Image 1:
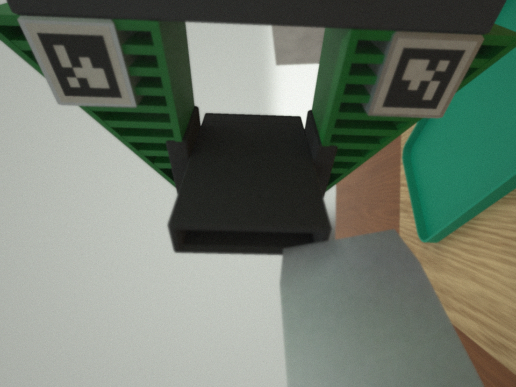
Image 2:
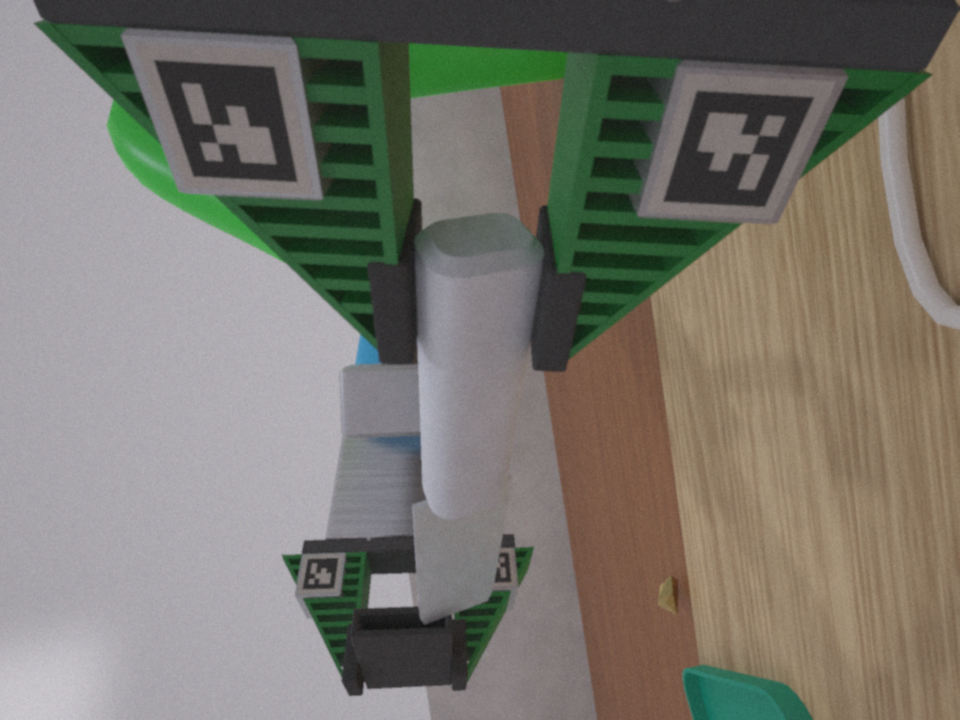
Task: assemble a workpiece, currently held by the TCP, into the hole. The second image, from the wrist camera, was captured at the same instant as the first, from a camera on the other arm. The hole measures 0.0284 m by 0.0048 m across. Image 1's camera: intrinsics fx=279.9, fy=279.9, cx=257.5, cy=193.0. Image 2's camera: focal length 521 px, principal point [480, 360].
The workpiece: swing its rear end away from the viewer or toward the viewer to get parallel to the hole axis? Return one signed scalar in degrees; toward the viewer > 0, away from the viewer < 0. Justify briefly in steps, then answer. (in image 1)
If it were straight, the workpiece would be seen about 51° from end-on
It's seen about 53° from end-on
Its rear end leans 53 - 51 = 2° away from the viewer, so its leading end points toward the viewer
Answer: 2
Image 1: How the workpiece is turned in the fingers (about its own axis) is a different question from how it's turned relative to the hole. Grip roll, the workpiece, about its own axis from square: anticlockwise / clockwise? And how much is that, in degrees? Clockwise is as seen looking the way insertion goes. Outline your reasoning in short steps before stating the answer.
Across its leading end, its midline runs from [285, 249] to [392, 230]
Square in the fingers, that would run from [284, 236] to [387, 243]
So it's rolled about 23° anticlockwise
Answer: anticlockwise, 23°
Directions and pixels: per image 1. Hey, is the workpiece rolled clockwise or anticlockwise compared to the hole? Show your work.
Across its leading end, its midline runs from [285, 249] to [392, 230]
Matched to the hole, that would run from [284, 239] to [389, 240]
So it's rolled about 18° anticlockwise
Answer: anticlockwise
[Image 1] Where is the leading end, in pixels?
[337, 240]
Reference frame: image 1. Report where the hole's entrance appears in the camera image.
[249, 241]
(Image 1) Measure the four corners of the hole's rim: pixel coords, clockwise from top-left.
[179, 232], [319, 235], [315, 250], [182, 247]
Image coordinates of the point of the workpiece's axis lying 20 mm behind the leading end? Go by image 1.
[366, 345]
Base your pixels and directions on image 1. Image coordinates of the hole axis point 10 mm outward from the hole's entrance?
[248, 284]
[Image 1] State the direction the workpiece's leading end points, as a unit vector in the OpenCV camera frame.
[-0.01, -0.67, 0.74]
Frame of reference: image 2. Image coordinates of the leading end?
[456, 611]
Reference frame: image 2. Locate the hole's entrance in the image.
[402, 620]
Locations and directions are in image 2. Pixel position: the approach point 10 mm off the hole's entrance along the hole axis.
[400, 607]
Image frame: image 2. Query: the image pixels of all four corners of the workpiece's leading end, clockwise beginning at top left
[424, 622], [485, 599], [486, 601], [425, 624]
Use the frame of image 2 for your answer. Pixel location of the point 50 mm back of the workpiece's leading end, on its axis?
[460, 539]
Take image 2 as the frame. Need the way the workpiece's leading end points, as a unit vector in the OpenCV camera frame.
[-0.06, 0.72, 0.69]
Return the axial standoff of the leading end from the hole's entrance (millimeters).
0.6 mm
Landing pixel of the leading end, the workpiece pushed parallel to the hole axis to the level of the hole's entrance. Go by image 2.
[456, 612]
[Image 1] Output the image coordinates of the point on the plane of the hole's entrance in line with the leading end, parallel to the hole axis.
[336, 237]
